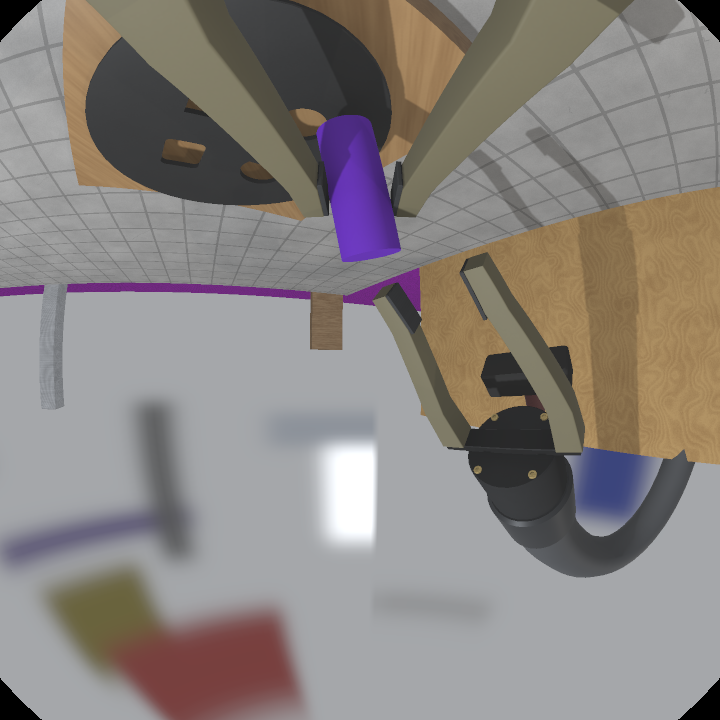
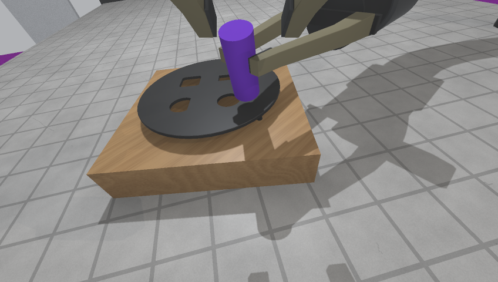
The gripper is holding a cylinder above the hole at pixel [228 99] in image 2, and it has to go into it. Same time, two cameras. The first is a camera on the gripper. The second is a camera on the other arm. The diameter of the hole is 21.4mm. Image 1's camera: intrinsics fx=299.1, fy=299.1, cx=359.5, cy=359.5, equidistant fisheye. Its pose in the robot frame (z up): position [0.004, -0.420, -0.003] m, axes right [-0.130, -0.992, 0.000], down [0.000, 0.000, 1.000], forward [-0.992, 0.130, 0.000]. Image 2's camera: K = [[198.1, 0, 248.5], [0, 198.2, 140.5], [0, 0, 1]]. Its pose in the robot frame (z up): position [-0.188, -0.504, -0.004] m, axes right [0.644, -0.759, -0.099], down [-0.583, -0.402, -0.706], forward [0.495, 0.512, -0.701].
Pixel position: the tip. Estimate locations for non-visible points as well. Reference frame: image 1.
(344, 129)
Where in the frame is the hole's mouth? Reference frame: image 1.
(302, 125)
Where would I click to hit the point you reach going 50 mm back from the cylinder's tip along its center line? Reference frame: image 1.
(370, 248)
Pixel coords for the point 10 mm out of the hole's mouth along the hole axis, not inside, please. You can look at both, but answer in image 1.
(300, 141)
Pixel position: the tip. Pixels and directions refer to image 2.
(246, 91)
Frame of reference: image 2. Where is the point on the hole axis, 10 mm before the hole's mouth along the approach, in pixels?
(226, 90)
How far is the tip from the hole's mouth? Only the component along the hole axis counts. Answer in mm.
11.7 mm
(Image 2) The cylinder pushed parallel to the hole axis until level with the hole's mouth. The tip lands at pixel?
(248, 103)
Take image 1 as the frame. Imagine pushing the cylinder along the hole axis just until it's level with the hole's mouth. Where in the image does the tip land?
(344, 111)
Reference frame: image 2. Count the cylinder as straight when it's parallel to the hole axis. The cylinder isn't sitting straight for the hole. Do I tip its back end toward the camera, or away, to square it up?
Away
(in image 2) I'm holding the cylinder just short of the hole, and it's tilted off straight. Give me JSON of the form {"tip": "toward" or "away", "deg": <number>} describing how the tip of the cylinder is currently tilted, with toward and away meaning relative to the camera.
{"tip": "away", "deg": 15.8}
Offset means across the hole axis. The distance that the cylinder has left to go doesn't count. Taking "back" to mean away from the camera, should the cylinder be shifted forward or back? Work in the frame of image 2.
back
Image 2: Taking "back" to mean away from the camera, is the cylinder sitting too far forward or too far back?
too far forward
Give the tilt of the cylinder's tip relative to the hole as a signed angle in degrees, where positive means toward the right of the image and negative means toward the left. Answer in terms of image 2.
+3.2°
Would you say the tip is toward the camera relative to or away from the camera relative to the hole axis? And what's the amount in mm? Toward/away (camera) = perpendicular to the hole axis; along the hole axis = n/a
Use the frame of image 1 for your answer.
toward, 10.4 mm
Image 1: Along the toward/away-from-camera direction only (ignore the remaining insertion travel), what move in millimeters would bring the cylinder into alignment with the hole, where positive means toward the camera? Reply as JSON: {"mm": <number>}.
{"mm": -10.4}
